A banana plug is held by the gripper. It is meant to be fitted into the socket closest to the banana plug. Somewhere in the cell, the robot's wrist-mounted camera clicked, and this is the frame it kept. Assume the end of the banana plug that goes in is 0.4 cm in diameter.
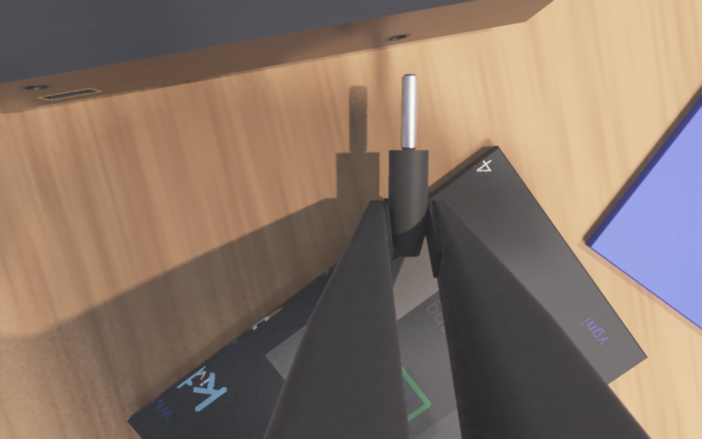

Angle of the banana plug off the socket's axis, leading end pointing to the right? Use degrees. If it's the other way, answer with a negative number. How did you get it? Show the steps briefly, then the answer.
Leading end at (409, 74)
30 mm back along its center line: (407, 198)
If it were straight, that would be at (427, 196)
The difference has a component of 19.8 px to the left
At about 4.04 px/mm, that's 19.8 / 4.04 = 4.9 mm
Its back end leans asin(4.9 / 30) = 9° that way, so its leading end points to the right
Final answer: +9
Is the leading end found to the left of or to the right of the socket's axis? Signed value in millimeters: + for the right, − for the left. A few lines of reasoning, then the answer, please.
Leading end at (409, 74), socket at (397, 37)
Gap along the axis ≈ 9.1 mm
Pushed straight in, it lands at (404, 36)
Its miss has a component of 6.9 px to the right
Scale that way ≈ 4.23 px/mm
Offset = 6.9 / 4.23 = 1.6 mm
Final answer: +1.6
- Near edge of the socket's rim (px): (397, 35)
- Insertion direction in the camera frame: [-0.16, -0.98, -0.13]
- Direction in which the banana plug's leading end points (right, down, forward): [0.00, -0.99, -0.14]
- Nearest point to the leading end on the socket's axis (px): (403, 76)
